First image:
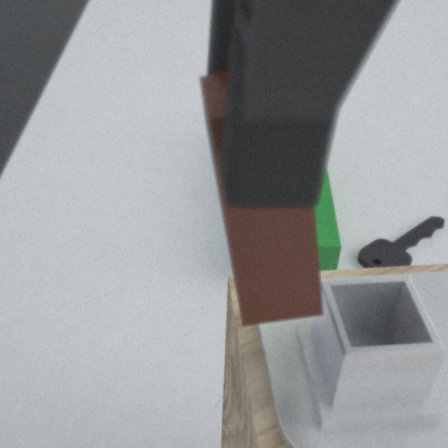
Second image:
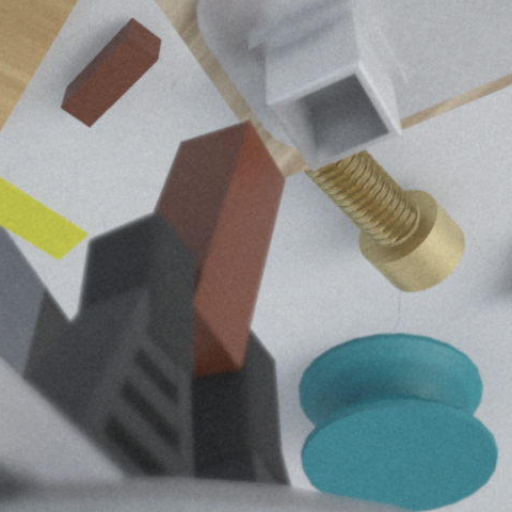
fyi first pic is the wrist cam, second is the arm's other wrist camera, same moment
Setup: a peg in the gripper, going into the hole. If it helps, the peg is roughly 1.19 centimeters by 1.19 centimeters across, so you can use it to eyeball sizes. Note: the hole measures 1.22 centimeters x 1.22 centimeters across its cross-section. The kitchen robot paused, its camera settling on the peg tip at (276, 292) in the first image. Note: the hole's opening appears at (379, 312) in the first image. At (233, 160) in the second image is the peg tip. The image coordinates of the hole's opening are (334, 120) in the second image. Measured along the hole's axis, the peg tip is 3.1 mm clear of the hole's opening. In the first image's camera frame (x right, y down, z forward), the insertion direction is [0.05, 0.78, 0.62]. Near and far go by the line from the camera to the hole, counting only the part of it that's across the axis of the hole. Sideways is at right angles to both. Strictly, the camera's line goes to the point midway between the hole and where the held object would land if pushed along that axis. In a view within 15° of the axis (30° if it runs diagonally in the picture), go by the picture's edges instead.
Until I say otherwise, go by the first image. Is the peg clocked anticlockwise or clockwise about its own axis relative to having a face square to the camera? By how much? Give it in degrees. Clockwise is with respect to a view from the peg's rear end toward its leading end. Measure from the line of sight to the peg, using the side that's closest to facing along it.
anticlockwise, 4 deg

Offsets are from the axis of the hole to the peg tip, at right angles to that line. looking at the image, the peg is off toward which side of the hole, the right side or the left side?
the left side

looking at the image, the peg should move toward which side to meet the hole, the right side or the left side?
the right side

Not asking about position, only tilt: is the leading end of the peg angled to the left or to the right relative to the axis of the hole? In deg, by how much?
right, 10 deg

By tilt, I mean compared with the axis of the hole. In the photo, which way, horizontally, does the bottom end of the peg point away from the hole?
Right

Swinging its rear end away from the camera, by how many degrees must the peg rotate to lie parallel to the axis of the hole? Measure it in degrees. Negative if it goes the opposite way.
-1

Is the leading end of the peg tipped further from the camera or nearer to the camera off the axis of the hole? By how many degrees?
nearer, 1 deg
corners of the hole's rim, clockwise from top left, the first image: (329, 285), (404, 280), (433, 342), (351, 347)
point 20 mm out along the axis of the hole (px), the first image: (405, 216)
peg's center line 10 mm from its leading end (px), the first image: (269, 244)
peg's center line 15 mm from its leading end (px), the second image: (211, 228)
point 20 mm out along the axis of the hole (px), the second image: (344, 210)
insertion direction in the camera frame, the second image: [0.08, -0.64, 0.76]
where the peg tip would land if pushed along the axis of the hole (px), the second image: (233, 148)
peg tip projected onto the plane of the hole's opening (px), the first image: (274, 305)

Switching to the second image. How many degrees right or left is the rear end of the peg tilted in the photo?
10° left.

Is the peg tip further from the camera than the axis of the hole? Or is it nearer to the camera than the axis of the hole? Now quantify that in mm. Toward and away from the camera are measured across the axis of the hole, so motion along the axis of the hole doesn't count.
further, 4.6 mm

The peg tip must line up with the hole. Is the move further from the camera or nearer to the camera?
nearer
